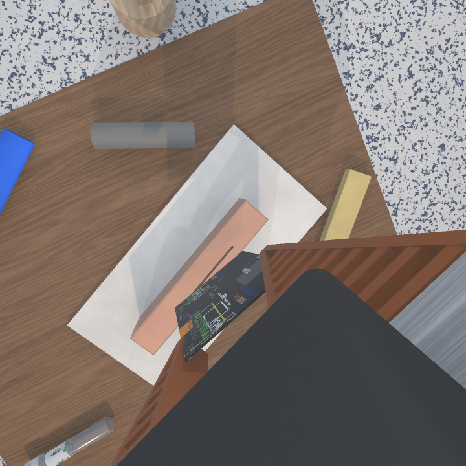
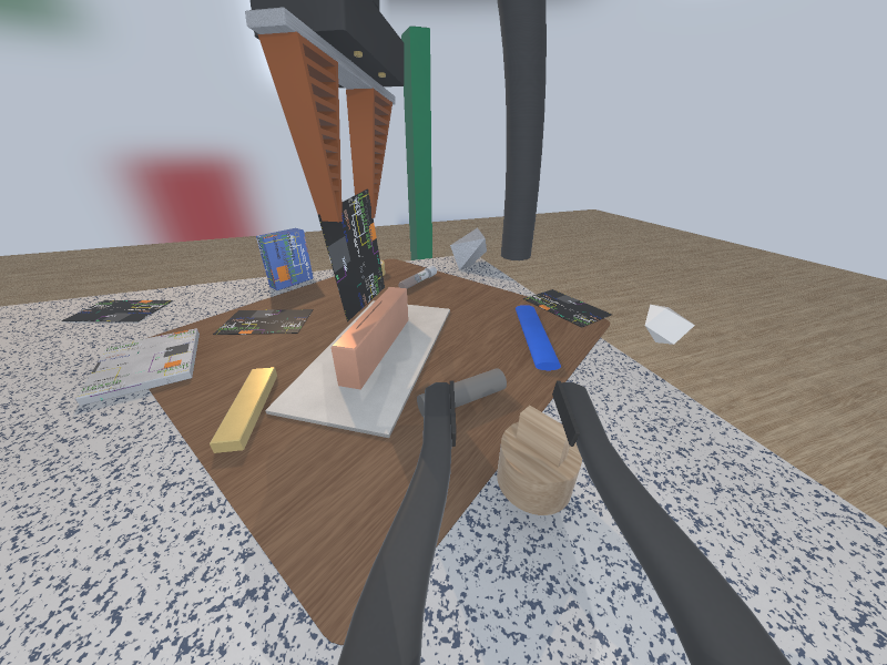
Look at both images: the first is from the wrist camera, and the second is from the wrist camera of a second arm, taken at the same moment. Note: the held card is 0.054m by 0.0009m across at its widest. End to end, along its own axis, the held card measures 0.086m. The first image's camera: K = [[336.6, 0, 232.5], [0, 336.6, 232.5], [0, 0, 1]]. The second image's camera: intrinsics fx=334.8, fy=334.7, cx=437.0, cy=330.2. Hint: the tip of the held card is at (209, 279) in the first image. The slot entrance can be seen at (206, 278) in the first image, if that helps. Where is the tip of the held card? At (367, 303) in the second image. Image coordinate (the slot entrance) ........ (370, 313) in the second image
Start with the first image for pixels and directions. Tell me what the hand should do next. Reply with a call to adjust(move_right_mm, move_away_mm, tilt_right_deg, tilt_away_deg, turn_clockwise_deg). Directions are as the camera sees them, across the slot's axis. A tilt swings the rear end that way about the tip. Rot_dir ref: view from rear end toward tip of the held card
adjust(-2.3, 2.2, -7, 7, -12)
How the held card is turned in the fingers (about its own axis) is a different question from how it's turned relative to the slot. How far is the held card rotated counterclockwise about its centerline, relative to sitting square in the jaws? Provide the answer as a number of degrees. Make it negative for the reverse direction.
-12
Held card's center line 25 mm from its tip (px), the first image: (216, 285)
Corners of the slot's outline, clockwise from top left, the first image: (231, 246), (233, 247), (180, 309), (179, 308)
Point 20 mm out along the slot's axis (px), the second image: (367, 292)
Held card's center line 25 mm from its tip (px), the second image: (361, 278)
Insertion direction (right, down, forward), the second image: [0.00, 0.87, 0.50]
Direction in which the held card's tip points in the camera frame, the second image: [0.04, 0.77, 0.64]
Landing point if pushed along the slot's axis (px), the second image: (368, 315)
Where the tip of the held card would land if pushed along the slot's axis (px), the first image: (209, 274)
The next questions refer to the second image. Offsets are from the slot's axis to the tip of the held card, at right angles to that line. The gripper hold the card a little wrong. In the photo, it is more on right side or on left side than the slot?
Left side
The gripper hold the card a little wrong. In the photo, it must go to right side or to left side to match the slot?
Right side
